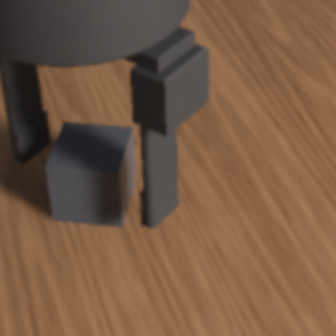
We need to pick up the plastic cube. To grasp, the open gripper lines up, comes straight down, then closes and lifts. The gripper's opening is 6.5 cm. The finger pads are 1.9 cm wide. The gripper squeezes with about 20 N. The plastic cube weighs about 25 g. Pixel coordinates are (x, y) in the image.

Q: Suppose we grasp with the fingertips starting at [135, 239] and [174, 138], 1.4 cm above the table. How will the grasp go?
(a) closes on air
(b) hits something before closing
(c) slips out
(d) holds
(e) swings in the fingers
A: a
